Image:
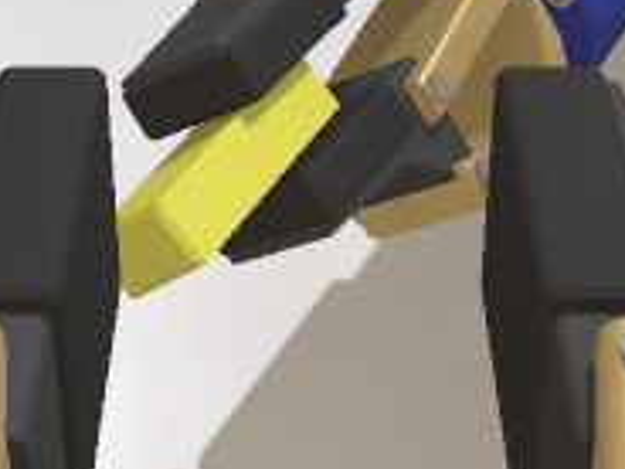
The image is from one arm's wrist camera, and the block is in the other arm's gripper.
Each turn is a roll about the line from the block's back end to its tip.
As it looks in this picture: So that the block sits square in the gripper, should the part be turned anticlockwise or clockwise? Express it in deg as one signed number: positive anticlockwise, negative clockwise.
-7

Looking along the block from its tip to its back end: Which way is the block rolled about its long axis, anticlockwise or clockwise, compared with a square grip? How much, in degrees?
Anticlockwise, 7°

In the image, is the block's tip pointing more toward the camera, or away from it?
Toward

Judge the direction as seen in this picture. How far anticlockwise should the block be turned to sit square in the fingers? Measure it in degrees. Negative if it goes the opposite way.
-7
